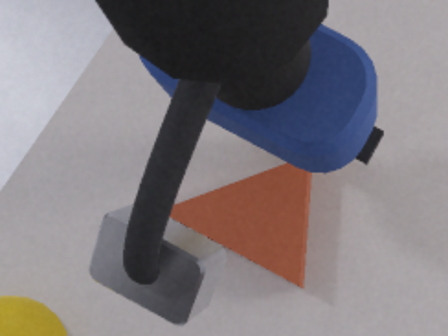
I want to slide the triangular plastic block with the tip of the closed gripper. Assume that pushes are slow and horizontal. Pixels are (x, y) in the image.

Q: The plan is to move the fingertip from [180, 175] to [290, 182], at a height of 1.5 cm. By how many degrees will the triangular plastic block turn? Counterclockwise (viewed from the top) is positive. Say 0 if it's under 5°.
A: -15
